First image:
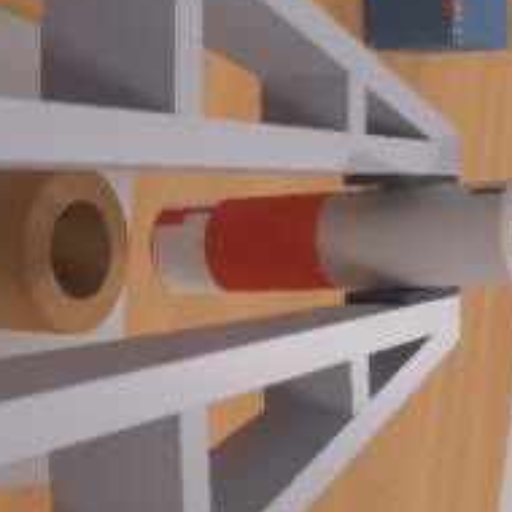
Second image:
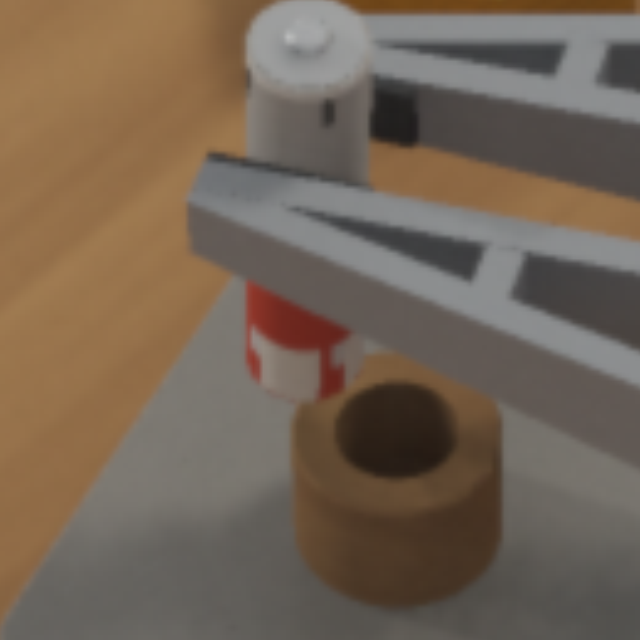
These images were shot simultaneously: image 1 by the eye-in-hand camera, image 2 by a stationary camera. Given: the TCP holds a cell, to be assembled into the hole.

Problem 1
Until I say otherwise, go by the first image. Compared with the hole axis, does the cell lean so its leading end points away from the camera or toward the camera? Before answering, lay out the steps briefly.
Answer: If it were straight, the cell would be seen about 56° from end-on
It's seen about 53° from end-on
Its back end leans 56 - 53 = 3° toward the camera, so its leading end points away from the camera
Final answer: away
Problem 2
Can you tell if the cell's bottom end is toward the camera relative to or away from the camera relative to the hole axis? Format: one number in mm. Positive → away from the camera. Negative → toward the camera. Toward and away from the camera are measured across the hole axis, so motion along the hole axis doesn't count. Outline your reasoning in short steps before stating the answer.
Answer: The first image: leading end at x=175, y=248, hole at x=81, y=250
The second image: leading end at x=304, y=356, hole at x=396, y=430
Let g be the gap along the axis, d the offset away from the first image's camera, and s the offset downward in the first image
s ≈ -0.4 mm
In the first image it looks 10.9 mm out along the axis: 0.78 g + 0.62 d = 10.9
In the second image it looks -8.0 mm across the axis (right is positive): -0.93 d + 0.37 s = -8.0
Solving: g = 7.3 mm, d = 8.4 mm
Final answer: 8.4
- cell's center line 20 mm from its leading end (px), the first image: x=323, y=241
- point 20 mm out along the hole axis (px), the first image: x=231, y=252
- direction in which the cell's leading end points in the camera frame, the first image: [-0.92, 0.05, 0.39]
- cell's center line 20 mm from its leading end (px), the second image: x=306, y=219
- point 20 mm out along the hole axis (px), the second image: x=393, y=284
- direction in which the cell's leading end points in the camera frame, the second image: [-0.01, 0.65, 0.76]
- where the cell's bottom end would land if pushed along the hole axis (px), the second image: x=306, y=408
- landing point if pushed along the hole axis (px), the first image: x=125, y=247
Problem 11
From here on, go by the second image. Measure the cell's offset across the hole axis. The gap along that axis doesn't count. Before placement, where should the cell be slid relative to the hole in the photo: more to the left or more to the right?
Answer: It should be slid more to the right.
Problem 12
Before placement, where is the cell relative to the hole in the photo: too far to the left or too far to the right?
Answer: It's too far to the left.
